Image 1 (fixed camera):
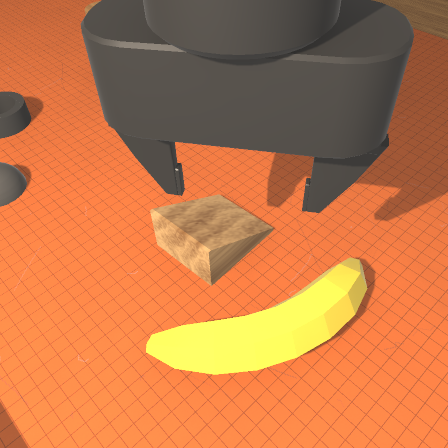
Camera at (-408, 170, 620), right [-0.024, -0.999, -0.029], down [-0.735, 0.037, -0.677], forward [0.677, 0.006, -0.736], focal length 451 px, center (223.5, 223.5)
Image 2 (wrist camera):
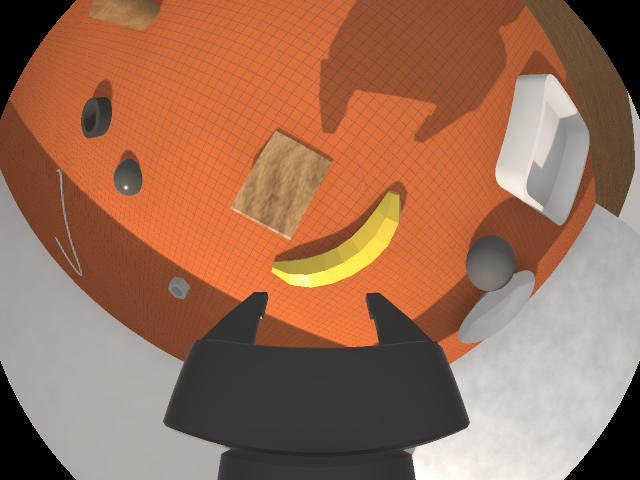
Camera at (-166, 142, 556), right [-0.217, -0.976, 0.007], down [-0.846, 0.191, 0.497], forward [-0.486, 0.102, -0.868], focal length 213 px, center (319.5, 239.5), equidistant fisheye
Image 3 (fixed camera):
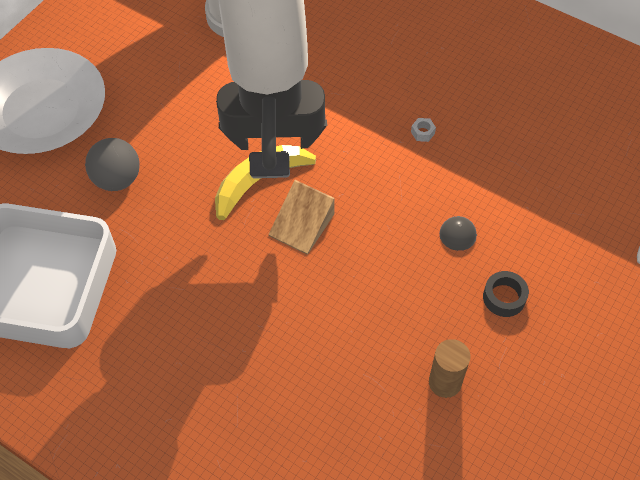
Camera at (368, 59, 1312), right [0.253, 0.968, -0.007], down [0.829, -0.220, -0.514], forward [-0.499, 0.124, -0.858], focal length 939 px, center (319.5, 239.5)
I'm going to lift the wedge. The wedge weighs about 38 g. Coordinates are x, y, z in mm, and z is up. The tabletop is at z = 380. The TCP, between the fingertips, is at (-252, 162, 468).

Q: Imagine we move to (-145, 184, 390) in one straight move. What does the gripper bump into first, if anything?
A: Nothing

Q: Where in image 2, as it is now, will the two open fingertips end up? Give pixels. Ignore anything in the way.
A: (223, 122) and (296, 115)

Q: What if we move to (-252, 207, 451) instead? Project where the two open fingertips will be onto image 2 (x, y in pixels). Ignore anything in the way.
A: (216, 284) and (294, 289)

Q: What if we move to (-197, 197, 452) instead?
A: (192, 214) and (285, 211)

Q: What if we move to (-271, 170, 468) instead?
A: (268, 316) and (356, 317)

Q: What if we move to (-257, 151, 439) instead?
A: (292, 268) and (375, 268)
